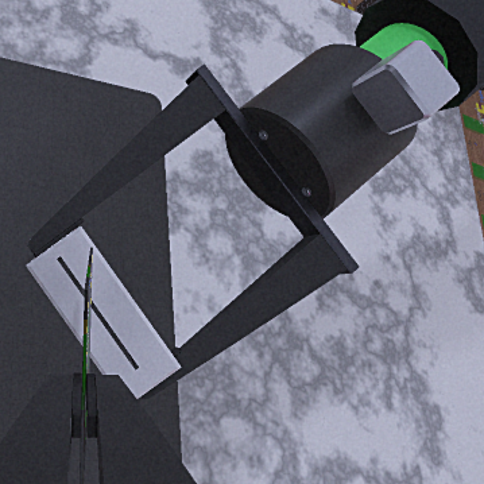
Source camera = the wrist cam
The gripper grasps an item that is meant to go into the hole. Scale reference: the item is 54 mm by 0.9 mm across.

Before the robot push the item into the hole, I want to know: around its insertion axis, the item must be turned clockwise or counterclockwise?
Counterclockwise
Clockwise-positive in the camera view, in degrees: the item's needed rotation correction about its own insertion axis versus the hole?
-37.0°
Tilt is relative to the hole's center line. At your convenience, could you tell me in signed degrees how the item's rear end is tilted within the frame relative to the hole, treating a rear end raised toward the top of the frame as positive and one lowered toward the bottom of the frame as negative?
-4.4°
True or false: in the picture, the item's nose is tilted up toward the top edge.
True
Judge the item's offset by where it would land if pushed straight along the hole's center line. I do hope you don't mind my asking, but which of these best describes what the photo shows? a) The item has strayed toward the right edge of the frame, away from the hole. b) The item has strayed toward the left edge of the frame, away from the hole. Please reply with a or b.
b
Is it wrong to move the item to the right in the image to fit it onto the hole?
No
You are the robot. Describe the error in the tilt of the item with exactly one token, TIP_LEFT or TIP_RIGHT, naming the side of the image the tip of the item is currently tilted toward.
TIP_RIGHT
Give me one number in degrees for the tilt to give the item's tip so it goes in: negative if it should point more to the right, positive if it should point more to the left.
+2.2°
